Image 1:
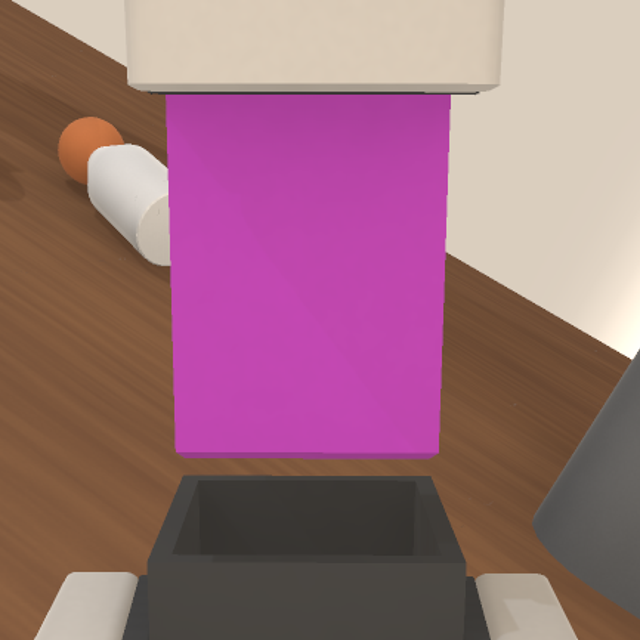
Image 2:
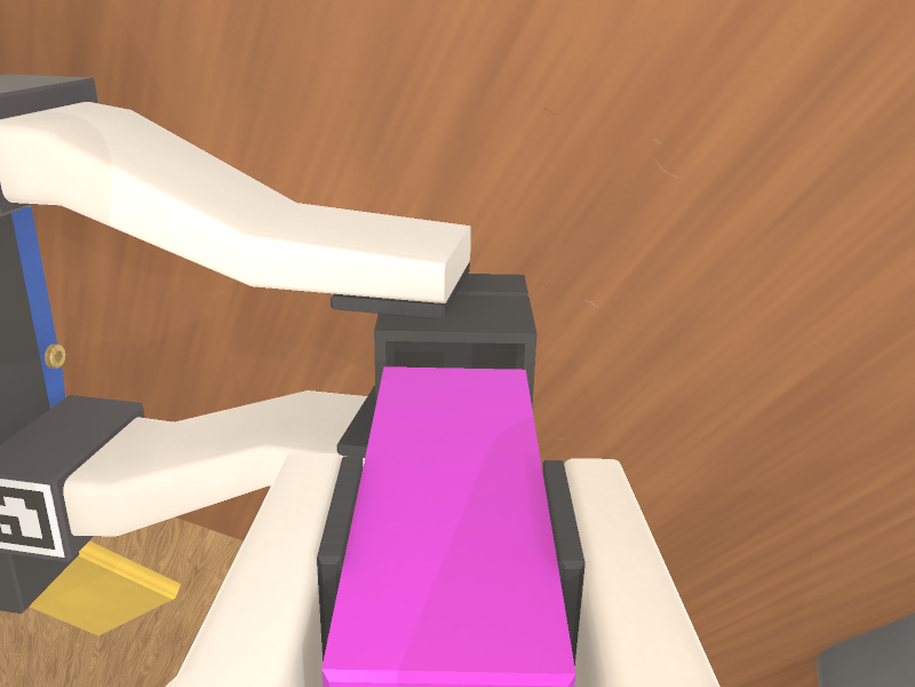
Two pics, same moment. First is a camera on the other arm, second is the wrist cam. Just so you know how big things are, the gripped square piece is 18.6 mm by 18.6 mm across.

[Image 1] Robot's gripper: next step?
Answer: It's lined up and straight, so slide it straight in.
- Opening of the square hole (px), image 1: (306, 513)
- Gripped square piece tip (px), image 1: (307, 430)
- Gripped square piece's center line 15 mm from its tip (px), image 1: (307, 237)
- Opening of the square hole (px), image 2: (454, 404)
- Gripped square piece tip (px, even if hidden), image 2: (453, 428)
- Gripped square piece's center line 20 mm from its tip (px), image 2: (451, 514)
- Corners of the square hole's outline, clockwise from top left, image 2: (385, 341), (525, 343), (518, 463), (387, 461)
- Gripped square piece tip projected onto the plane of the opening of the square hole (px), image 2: (454, 404)
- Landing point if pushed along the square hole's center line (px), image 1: (306, 513)
